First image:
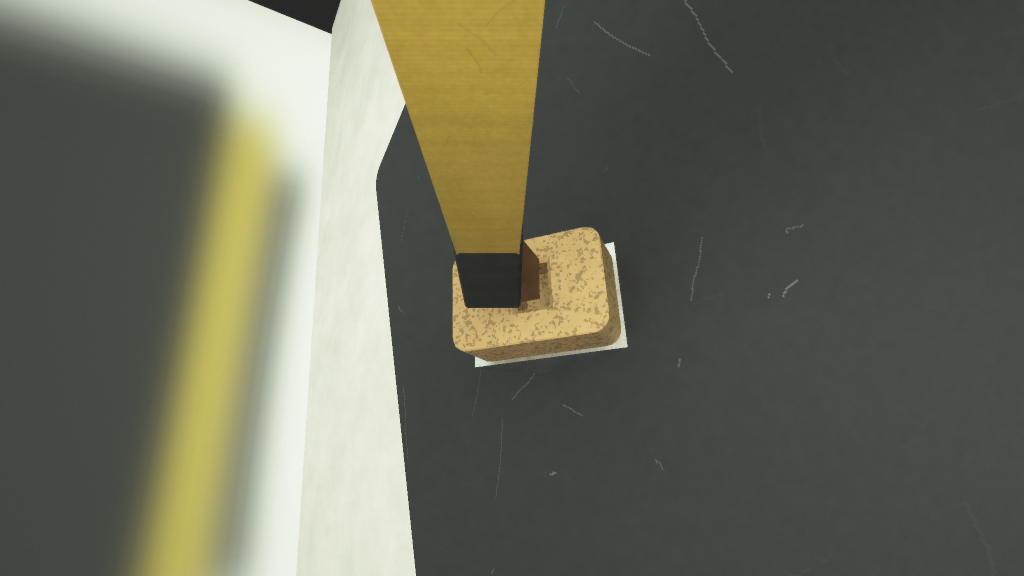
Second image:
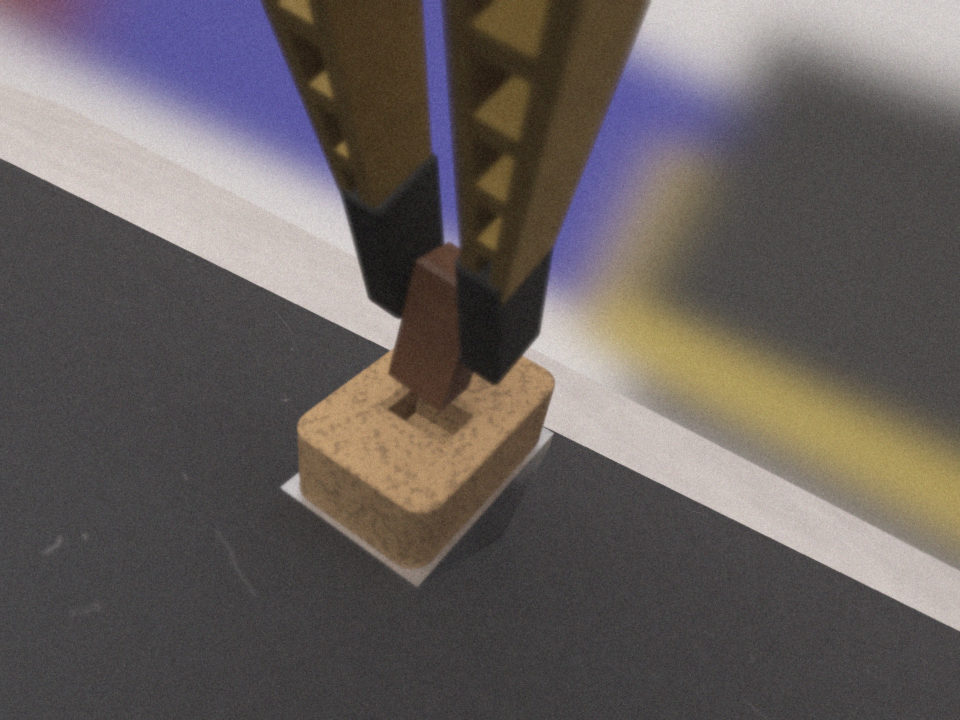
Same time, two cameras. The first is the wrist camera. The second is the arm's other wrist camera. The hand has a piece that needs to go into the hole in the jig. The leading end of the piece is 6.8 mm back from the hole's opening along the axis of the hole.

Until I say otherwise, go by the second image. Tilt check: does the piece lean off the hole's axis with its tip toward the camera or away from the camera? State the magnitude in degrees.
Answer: away, 1 degree

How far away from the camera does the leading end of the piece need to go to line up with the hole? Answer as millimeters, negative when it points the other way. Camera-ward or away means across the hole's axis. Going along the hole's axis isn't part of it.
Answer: -0.3

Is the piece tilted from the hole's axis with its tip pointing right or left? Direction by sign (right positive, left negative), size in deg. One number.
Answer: -7

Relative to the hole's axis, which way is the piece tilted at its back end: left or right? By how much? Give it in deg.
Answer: right, 7 degrees

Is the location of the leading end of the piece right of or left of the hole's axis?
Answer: left

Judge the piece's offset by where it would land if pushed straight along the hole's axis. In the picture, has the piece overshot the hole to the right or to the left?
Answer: It has overshot to the left.

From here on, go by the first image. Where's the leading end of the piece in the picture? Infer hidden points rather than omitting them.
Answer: [525, 282]

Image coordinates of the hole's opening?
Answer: [530, 285]

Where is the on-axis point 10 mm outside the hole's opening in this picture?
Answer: [519, 275]

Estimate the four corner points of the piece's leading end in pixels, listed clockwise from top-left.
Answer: [513, 268], [537, 263], [538, 297], [514, 302]

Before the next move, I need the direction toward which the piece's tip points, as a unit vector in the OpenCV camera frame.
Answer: [0.42, 0.40, 0.81]

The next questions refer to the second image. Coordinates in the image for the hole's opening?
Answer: [431, 408]

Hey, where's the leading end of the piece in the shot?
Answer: [427, 384]

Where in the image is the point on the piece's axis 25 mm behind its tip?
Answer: [454, 294]

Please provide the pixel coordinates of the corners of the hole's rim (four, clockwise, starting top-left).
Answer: [387, 404], [419, 378], [474, 411], [444, 440]

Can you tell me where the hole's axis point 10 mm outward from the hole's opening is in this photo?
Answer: [436, 375]

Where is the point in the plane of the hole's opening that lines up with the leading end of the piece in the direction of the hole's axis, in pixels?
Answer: [424, 406]

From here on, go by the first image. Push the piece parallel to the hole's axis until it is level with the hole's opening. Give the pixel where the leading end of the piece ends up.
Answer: [533, 289]

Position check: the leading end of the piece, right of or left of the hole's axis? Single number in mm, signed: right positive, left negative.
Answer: 0.7
